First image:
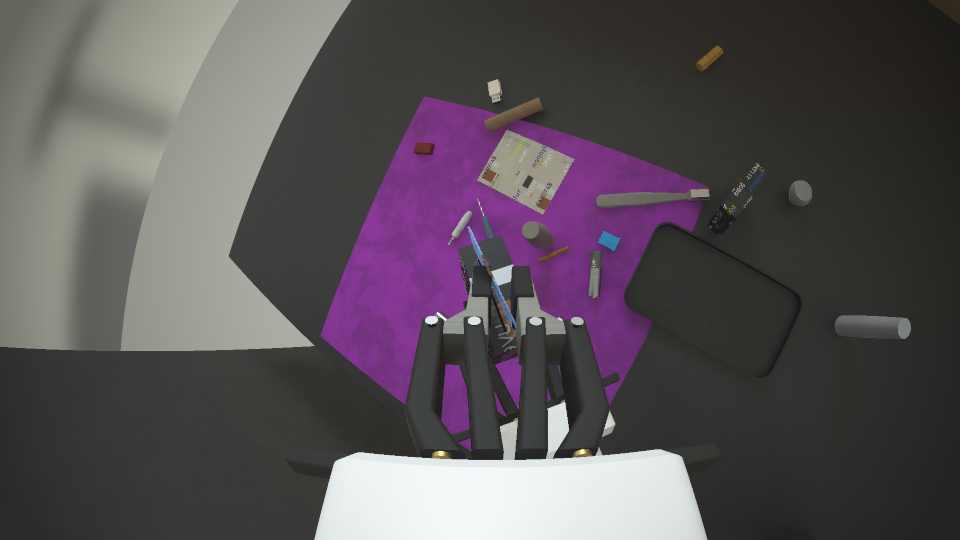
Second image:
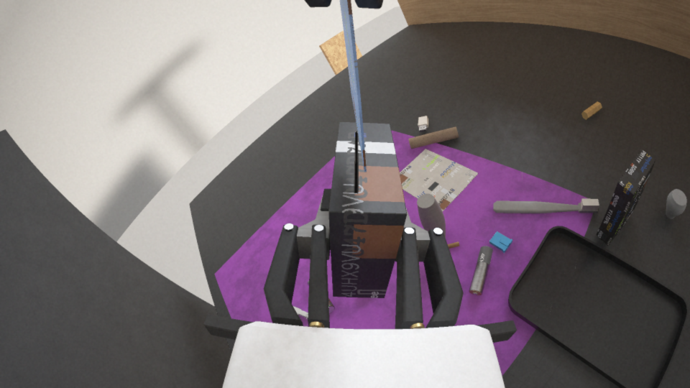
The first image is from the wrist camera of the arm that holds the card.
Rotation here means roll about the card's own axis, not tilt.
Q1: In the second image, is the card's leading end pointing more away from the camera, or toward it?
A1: away

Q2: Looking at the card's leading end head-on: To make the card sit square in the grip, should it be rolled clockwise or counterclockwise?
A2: counterclockwise

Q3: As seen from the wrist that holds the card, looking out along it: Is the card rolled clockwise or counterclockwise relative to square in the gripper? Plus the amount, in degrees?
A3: 26 degrees counterclockwise
